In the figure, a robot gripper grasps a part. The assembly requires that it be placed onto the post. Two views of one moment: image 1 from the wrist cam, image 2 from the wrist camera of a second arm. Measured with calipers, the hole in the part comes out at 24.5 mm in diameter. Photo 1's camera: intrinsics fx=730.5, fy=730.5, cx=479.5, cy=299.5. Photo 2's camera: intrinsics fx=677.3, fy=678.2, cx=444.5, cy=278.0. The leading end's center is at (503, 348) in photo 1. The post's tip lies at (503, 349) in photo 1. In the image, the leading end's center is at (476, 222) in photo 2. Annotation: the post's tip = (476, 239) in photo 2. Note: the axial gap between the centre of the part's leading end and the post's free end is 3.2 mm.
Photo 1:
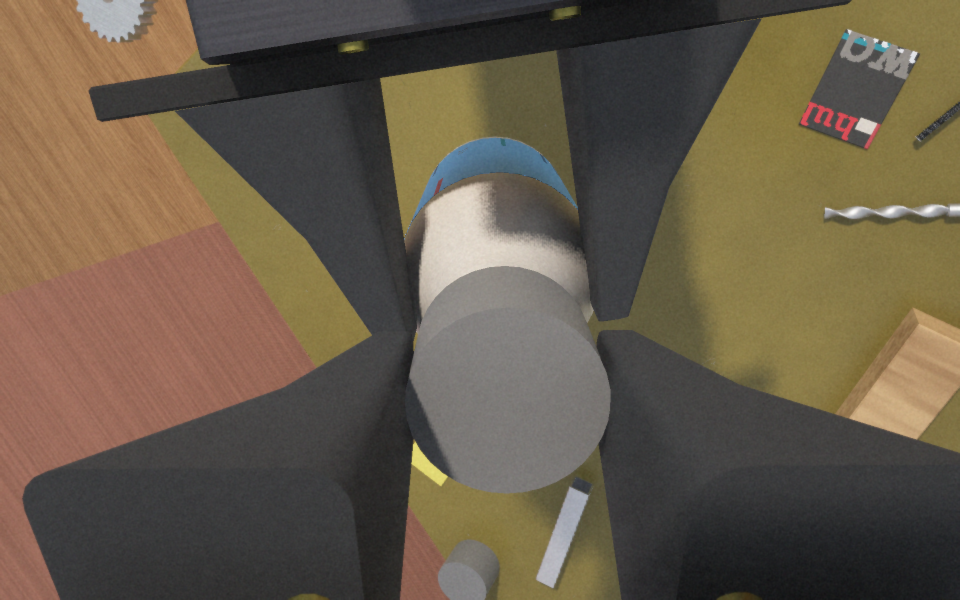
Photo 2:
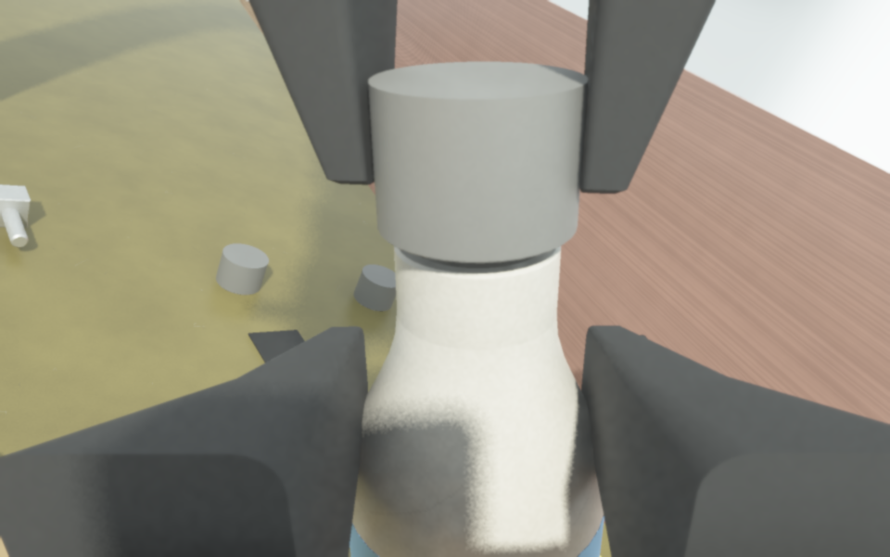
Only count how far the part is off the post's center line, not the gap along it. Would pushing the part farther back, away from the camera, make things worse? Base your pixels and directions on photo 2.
No
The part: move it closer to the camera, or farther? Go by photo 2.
Farther
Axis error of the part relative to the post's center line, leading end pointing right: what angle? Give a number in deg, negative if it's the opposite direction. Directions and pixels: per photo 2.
0
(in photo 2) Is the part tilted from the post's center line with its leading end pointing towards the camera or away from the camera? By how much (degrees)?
0°
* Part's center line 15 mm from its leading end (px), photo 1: (506, 389)
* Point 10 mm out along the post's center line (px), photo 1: (505, 375)
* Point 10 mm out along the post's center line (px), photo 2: (477, 172)
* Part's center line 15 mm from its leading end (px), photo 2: (477, 114)
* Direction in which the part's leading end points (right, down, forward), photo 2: [0.02, 0.90, 0.43]
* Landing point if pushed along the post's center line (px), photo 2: (476, 243)
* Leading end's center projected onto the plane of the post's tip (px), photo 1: (503, 341)
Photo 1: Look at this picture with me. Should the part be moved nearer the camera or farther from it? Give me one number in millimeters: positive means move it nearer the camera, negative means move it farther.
-1 mm
